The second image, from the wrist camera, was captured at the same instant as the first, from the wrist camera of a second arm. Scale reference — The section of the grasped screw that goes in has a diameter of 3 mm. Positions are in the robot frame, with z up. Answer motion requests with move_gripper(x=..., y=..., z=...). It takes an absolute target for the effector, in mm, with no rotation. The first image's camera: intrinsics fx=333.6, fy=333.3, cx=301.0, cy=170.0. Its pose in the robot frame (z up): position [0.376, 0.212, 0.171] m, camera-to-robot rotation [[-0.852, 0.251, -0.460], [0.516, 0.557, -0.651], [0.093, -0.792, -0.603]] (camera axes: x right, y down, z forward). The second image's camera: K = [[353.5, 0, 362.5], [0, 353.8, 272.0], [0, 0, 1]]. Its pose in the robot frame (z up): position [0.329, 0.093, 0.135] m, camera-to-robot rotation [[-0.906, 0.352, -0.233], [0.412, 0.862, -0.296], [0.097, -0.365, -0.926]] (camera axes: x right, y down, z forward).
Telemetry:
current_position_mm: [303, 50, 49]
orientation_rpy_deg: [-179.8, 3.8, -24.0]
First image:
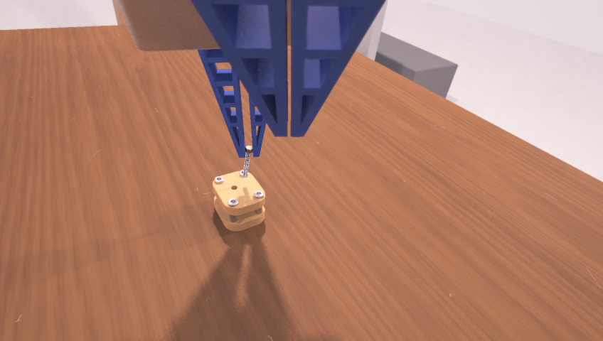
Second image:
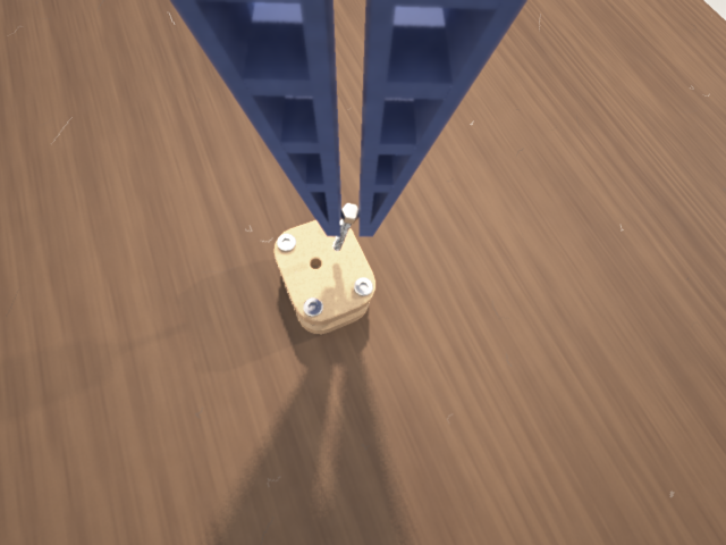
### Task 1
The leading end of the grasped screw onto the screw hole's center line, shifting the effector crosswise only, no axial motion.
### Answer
move_gripper(x=311, y=50, z=49)
